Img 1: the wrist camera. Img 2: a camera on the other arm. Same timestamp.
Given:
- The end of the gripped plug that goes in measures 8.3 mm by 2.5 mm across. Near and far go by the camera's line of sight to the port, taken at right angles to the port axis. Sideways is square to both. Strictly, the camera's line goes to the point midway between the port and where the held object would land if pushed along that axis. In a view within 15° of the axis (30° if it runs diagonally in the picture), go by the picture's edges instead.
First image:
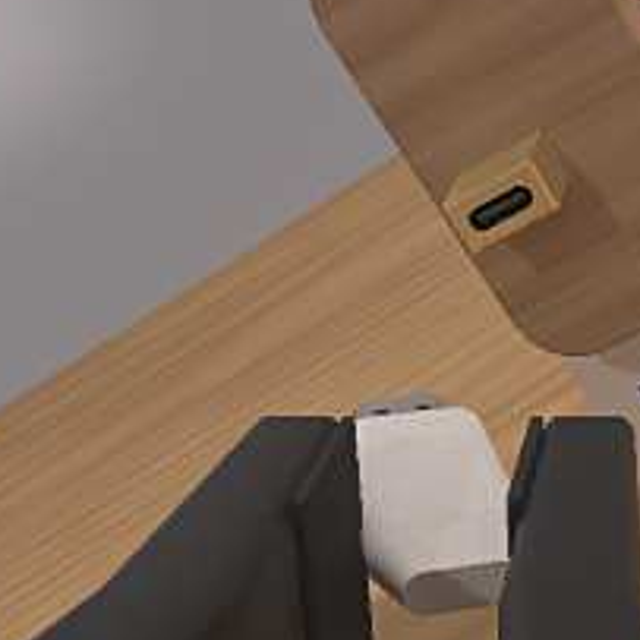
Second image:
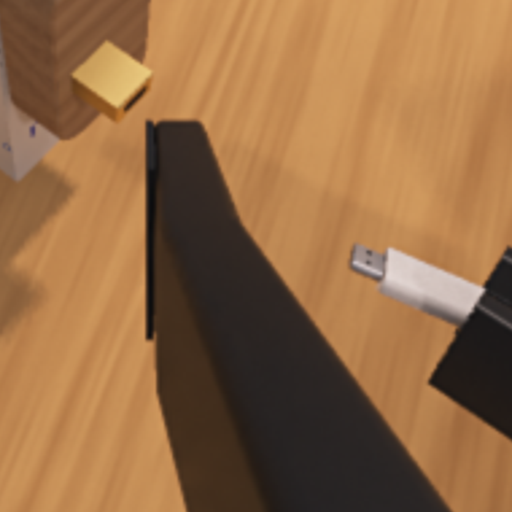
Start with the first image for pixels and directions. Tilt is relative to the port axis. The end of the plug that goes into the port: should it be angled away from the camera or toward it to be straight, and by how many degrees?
Toward the camera, 10°

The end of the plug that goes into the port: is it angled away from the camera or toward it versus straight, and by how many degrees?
Away from the camera, 10°

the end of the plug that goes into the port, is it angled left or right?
left

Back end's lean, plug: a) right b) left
a

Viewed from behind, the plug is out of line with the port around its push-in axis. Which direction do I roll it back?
Counterclockwise

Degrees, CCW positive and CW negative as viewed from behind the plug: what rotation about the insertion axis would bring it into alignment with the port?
29°
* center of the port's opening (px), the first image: [500, 208]
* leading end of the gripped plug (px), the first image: [399, 409]
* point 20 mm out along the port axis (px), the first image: [480, 263]
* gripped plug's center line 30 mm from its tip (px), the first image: [451, 552]
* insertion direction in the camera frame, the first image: [0.00, -0.44, 0.90]
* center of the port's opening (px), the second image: [135, 98]
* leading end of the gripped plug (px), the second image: [351, 255]
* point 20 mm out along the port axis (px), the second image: [203, 146]
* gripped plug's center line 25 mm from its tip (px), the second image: [462, 303]
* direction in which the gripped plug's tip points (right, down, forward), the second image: [-0.92, -0.40, 0.07]
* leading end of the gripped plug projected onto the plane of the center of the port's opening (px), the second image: [131, 99]
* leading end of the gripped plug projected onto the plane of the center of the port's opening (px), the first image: [482, 204]

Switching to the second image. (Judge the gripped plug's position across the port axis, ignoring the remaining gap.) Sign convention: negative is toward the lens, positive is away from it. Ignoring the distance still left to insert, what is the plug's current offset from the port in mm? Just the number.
-2.1

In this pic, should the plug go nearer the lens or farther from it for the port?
Farther
